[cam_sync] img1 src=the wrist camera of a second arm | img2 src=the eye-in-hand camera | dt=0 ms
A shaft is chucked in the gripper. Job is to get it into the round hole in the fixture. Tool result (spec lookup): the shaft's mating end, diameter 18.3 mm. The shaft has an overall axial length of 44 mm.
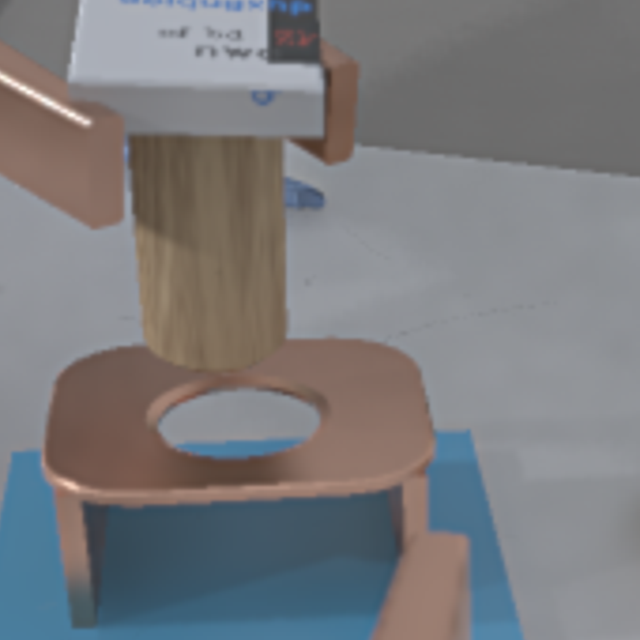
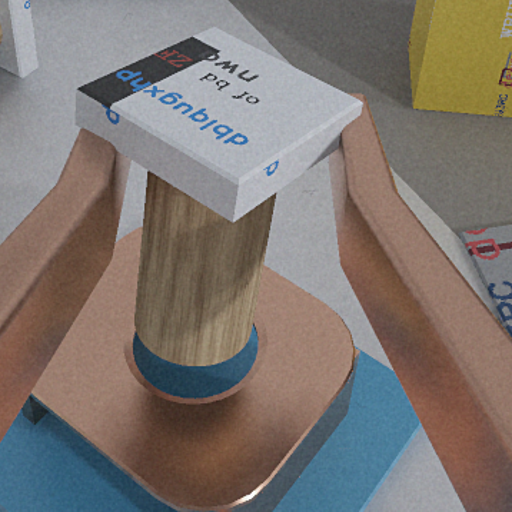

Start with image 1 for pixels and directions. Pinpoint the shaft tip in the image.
(216, 342)

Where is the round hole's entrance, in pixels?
(239, 414)

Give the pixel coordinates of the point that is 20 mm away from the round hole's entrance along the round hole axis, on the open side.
(229, 273)

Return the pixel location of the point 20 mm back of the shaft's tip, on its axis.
(209, 209)

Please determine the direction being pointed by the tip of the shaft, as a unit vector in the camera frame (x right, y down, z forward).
[-0.14, 0.76, 0.64]

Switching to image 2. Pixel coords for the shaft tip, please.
(192, 329)

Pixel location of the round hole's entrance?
(195, 339)

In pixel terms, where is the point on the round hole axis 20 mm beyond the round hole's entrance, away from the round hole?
(196, 262)

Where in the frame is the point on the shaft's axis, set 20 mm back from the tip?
(205, 231)

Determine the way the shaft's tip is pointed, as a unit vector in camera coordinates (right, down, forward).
[-0.15, 0.85, 0.51]

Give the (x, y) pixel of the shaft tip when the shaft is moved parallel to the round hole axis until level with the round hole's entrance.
(192, 362)

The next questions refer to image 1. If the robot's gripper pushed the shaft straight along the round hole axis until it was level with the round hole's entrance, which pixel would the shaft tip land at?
(220, 402)

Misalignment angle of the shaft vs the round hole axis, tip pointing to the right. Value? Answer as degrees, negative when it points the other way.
-1.2

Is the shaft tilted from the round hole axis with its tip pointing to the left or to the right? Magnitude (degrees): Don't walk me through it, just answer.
1.2° left

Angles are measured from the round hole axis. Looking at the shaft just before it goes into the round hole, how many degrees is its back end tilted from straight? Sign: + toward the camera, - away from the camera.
+10.0°

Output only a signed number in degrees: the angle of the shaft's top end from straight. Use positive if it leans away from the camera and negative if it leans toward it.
-10.0

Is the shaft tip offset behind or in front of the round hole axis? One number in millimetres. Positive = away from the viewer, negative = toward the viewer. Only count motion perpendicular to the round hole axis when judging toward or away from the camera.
+3.8

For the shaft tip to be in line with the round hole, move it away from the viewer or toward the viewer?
toward

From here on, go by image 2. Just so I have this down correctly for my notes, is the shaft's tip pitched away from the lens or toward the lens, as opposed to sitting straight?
Toward

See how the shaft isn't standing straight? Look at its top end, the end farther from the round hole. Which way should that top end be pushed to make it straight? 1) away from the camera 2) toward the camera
2
